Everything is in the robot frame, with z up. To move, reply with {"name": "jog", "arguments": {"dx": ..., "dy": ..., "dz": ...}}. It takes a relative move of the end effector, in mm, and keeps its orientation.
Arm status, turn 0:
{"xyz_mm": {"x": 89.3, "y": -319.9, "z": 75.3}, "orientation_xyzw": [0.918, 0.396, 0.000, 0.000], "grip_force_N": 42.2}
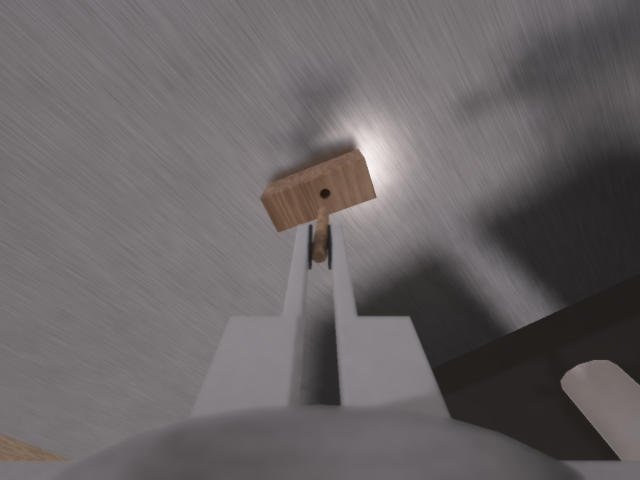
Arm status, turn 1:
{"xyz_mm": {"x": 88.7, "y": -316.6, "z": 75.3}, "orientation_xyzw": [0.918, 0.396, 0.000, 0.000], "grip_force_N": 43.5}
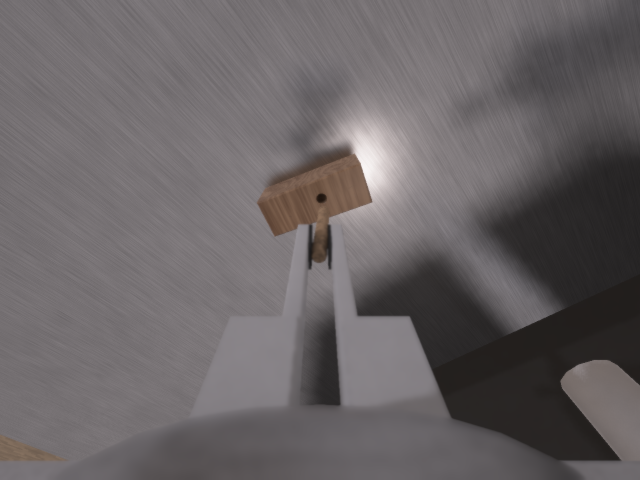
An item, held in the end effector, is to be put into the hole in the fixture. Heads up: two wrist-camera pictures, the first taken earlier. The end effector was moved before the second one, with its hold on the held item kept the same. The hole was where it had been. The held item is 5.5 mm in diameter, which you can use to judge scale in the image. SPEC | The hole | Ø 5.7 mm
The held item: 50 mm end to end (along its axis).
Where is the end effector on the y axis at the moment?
-316.6
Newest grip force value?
43.5 N
